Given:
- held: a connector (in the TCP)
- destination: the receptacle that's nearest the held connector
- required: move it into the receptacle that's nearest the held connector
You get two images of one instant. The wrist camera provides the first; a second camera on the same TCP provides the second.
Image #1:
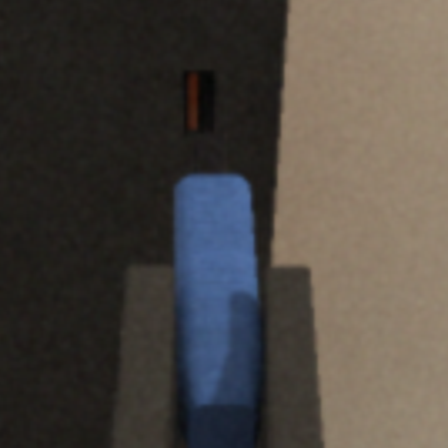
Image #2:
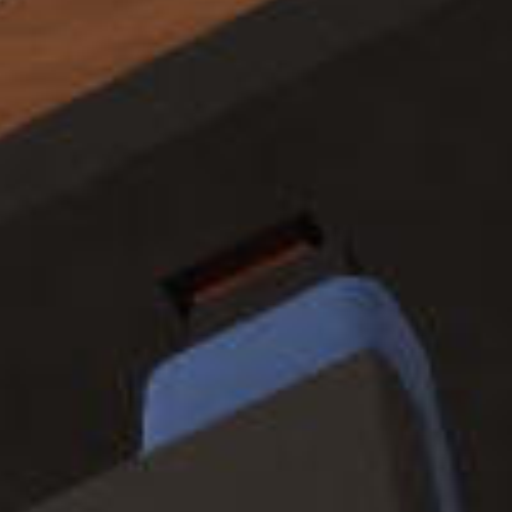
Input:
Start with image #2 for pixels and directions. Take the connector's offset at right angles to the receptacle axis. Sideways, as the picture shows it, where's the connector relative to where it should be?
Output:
Too far right
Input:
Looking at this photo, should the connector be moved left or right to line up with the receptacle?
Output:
It should be moved left.
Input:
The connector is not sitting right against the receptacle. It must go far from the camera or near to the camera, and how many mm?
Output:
Far from the camera, by 3 mm.
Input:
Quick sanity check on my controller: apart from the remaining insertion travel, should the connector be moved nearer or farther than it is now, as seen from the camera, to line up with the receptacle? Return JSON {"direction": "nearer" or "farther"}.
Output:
{"direction": "farther"}
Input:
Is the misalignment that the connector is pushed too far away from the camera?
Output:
No
